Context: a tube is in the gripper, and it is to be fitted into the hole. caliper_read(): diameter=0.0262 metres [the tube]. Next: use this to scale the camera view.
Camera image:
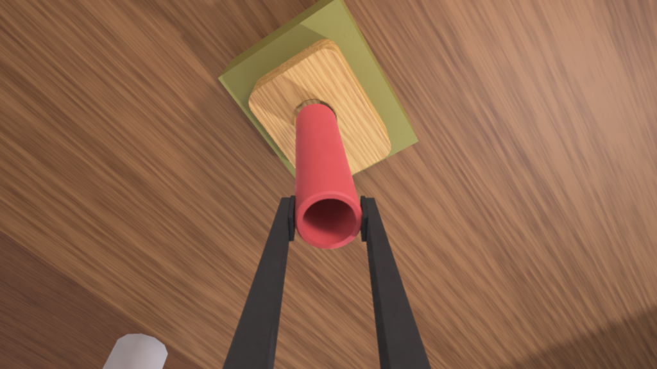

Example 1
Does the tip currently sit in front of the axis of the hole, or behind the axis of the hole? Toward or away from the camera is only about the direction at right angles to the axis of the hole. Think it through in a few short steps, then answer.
Tip at [316, 123], hole at [314, 120]
Gap along the axis ≈ 12.2 mm
Pushed straight in, it lands at [316, 116]
Its miss has a component of 4.6 px toward the viewer
Scale that way ≈ 1.39 px/mm
Offset = 4.6 / 1.39 = 3.3 mm
=> in front
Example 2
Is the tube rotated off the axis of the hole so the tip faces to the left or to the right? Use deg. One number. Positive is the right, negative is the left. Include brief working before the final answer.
Tip at [316, 123]
50 mm back along its center line: [320, 153]
If it were straight, that would be at [313, 160]
The difference has a component of 6.0 px to the right
At about 1.87 px/mm, that's 6.0 / 1.87 = 3.2 mm
Its back end leans asin(3.2 / 50) = 4° that way, so its tip points to the left
=> -4
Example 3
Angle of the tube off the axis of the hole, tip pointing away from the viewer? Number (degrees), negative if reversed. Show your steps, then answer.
Tip at [316, 123]
50 mm back along its center line: [320, 153]
If it were straight, that would be at [313, 160]
The difference has a component of 7.5 px toward the viewer
At about 1.65 px/mm, that's 7.5 / 1.65 = 4.5 mm
Its back end leans asin(4.5 / 50) = 5° that way, so its tip points away from the viewer
=> 5
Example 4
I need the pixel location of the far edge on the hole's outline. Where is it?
[312, 139]
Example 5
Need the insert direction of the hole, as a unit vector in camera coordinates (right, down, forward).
[0.00, -0.52, 0.86]
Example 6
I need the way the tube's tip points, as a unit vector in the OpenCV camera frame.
[-0.07, -0.44, 0.89]
